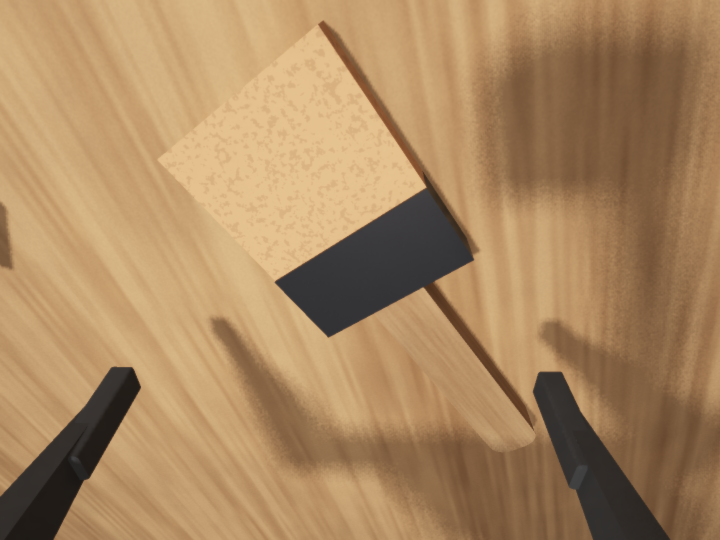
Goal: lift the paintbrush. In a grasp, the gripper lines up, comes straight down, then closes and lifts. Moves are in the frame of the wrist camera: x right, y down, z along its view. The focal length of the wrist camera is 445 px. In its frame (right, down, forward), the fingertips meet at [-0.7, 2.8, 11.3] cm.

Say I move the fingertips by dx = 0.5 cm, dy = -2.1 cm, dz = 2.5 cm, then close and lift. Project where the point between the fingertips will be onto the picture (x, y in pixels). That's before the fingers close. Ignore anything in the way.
[355, 290]

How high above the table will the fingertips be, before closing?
0.8 cm

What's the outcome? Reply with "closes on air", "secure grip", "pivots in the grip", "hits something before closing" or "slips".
secure grip
